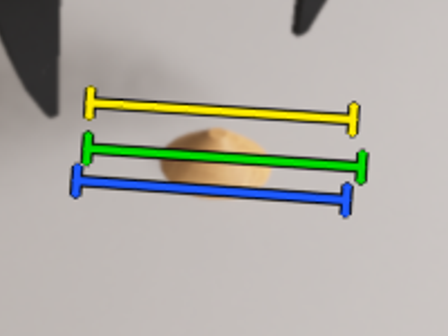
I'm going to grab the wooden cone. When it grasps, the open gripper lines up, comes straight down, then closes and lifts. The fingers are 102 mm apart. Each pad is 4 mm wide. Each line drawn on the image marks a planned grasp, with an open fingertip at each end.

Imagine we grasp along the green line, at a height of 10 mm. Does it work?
No
